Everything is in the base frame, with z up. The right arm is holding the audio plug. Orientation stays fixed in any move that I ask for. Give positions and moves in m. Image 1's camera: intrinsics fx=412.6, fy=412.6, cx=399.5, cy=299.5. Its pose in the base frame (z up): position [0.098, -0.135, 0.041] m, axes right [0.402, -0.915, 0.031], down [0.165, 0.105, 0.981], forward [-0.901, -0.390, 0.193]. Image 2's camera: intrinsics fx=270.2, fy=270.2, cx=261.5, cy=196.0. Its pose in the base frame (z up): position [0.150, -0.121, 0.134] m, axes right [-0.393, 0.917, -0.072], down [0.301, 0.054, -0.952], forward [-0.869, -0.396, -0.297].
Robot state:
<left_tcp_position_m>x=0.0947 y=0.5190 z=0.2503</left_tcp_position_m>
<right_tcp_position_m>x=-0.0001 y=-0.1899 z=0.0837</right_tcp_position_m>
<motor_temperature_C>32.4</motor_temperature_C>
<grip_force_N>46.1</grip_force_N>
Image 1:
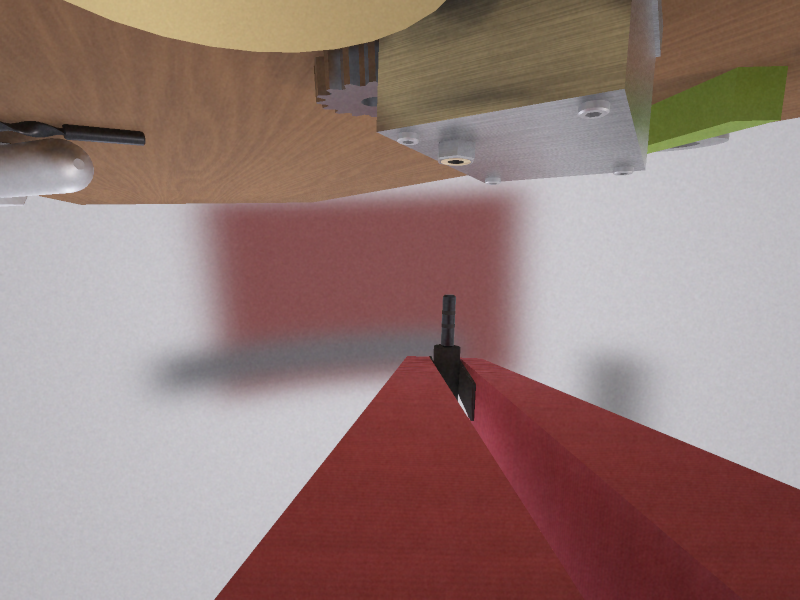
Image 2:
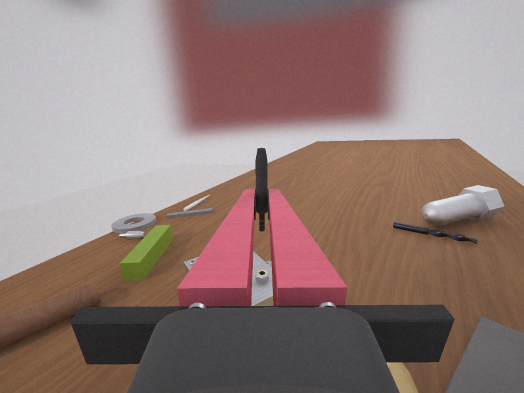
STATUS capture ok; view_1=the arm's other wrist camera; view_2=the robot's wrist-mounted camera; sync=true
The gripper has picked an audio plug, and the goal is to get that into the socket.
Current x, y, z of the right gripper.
x=-0.0001 y=-0.1899 z=0.0837
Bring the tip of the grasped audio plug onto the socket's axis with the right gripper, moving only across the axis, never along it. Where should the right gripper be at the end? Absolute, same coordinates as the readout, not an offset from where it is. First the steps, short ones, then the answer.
Now at x=-0.0001 y=-0.1899 z=0.0837
Move by x=-0.0003 y=-0.0002 z=0.0000
x: -0.0001 - 0.0003 = -0.0004
y: -0.1899 - 0.0002 = -0.1901
z: 0.0837 + 0.0000 = 0.0837
So: x=-0.0004 y=-0.1901 z=0.0837
